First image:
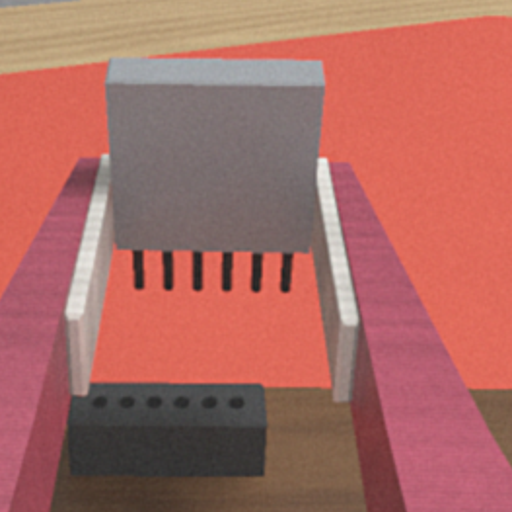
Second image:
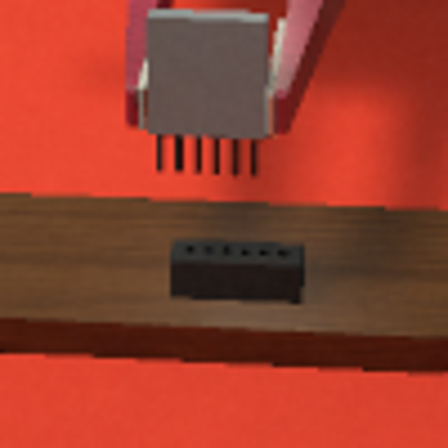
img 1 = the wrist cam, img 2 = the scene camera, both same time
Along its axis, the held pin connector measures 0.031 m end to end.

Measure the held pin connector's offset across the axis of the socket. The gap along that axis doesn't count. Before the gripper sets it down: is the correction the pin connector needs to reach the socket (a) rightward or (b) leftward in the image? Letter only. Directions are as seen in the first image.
b
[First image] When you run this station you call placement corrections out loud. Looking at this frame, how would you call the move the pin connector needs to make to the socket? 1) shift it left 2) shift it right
1
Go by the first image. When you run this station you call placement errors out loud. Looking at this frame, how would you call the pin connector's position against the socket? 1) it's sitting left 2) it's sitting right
2
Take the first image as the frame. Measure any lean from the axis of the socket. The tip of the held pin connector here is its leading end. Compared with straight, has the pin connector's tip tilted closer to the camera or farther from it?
Farther from the camera.
